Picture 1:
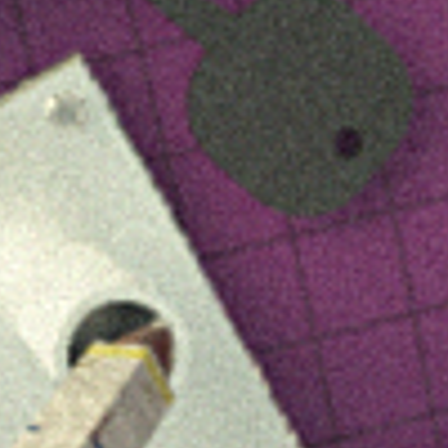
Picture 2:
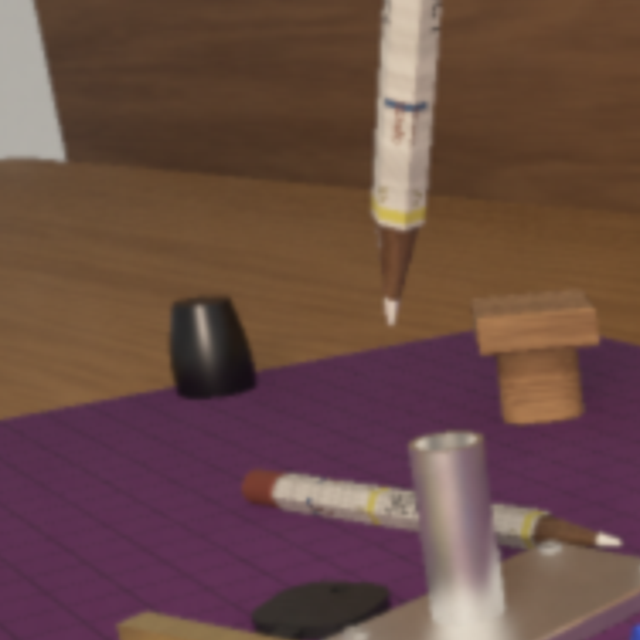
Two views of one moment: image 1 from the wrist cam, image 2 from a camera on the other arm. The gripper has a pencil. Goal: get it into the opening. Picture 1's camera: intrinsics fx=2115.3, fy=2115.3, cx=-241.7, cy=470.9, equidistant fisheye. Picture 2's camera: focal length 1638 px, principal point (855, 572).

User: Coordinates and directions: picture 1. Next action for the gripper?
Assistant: Swing the pencil's tail end 21 deg right and 6 deg up in the image, pivoting on its leading end. Shift the pencil 7.8 mm down in the image. Then guide it straight in.
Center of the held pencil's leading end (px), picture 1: (168, 323)
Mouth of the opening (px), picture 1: (122, 354)
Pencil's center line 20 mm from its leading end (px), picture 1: (128, 381)
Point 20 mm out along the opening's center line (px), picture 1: (155, 389)
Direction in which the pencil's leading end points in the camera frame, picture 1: [0.36, -0.32, 0.88]
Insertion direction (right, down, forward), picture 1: [0.00, -0.23, 0.97]
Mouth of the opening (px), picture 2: (446, 441)
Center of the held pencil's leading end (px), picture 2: (390, 323)
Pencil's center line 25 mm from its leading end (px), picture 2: (398, 209)
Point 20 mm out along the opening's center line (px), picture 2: (433, 346)
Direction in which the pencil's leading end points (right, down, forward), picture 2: [-0.22, 0.79, 0.58]
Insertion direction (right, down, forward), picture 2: [0.04, 0.94, 0.35]
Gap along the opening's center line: 25.9 mm
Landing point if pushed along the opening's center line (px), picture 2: (408, 447)
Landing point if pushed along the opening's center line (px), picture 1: (123, 284)
